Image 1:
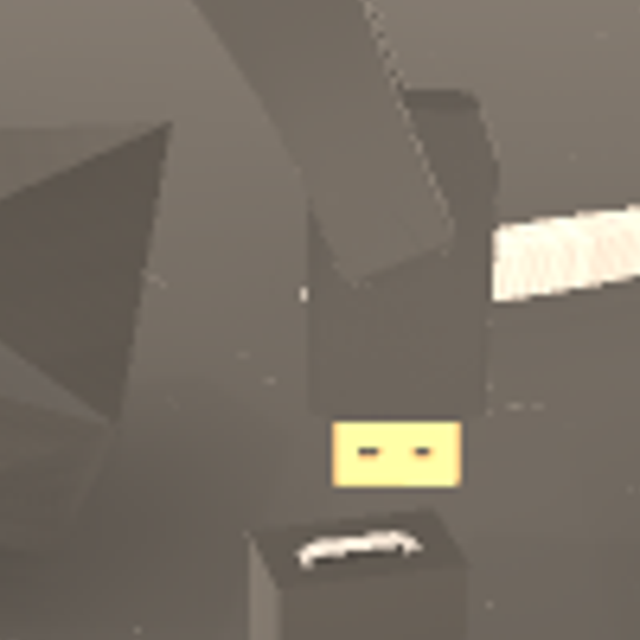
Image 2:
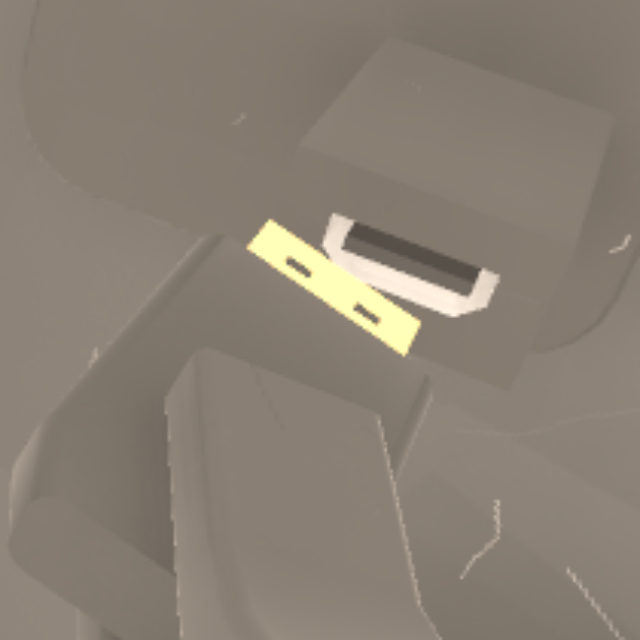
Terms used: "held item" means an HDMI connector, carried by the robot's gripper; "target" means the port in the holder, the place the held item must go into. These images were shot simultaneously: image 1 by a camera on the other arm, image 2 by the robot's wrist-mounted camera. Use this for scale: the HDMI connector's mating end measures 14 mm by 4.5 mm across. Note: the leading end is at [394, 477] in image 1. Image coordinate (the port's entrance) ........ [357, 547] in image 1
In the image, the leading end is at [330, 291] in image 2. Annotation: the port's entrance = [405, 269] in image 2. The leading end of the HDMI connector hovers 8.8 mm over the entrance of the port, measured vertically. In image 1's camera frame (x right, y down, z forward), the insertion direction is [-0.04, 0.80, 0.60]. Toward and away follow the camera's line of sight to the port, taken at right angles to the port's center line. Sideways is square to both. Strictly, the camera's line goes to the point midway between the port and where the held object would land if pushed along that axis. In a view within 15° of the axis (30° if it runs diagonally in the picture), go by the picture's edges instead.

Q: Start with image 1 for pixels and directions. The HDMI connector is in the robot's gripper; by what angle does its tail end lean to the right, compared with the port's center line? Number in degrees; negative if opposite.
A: 0

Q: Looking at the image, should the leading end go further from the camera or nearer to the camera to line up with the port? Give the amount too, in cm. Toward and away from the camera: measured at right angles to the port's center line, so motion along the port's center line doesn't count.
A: nearer, 0.13 cm

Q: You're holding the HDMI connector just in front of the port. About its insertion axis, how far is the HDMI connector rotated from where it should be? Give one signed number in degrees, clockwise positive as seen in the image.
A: +15°

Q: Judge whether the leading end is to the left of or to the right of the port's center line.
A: right

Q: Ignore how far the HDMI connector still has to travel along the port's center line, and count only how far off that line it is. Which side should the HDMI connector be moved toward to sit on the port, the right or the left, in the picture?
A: left

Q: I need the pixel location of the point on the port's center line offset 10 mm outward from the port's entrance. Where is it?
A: [358, 472]

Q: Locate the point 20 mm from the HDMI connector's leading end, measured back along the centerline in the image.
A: [398, 317]

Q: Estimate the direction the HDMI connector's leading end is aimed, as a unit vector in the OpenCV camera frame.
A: [-0.04, 0.80, 0.60]

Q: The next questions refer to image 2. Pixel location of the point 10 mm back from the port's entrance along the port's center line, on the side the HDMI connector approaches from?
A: [379, 317]

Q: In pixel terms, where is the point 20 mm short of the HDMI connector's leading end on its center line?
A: [260, 403]

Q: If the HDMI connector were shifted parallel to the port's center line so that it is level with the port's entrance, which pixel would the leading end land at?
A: [355, 250]

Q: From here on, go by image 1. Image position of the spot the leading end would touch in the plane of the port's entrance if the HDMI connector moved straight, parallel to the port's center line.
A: [392, 543]

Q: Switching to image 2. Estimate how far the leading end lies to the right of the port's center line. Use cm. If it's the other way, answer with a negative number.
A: -0.43

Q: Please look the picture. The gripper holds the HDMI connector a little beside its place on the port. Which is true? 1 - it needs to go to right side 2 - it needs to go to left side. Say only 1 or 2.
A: 1
